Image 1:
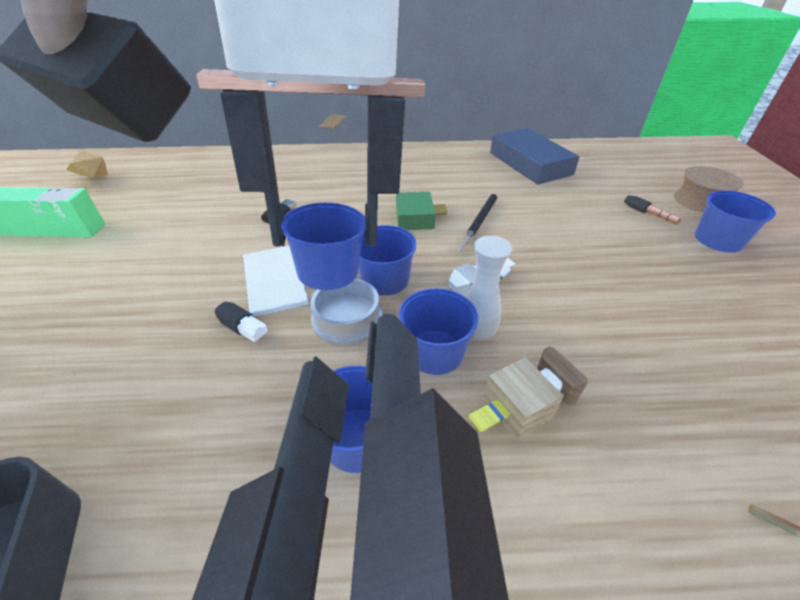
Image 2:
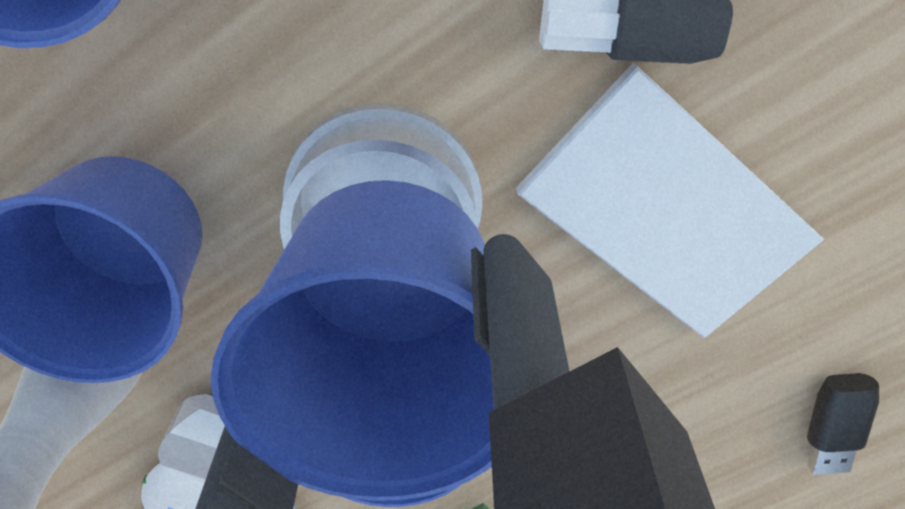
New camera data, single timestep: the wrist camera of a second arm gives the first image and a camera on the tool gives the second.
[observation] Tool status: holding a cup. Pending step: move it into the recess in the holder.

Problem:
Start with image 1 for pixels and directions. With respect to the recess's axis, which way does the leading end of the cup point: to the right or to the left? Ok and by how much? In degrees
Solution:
Left, 4°

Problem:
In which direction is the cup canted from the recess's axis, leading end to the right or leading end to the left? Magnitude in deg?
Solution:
Left, 4°

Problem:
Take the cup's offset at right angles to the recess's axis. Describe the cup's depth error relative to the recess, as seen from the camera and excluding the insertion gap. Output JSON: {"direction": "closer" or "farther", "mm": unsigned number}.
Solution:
{"direction": "closer", "mm": 3}

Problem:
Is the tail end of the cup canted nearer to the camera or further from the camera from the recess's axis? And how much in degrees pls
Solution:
Further, 2°

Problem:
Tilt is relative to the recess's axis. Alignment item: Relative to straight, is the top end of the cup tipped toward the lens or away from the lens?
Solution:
The top end is tipped 2° away from the lens.
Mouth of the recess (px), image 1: (344, 299)
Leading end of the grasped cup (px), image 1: (327, 271)
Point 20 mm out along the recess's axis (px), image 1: (341, 277)
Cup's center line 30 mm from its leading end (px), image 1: (324, 228)
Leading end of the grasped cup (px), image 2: (389, 267)
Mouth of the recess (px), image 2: (379, 233)
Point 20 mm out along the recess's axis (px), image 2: (372, 278)
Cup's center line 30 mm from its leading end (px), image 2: (375, 379)
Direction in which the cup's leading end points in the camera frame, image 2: [0.00, -0.56, 0.83]
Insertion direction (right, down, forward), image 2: [-0.03, -0.49, 0.87]
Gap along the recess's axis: 28 mm
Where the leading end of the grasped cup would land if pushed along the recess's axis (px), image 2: (396, 203)
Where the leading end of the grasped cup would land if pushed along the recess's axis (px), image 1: (332, 304)

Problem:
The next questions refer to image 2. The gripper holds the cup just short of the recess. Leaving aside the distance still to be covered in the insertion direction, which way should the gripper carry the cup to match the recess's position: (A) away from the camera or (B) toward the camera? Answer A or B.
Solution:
A

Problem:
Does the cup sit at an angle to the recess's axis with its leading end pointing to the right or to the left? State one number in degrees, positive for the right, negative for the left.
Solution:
1
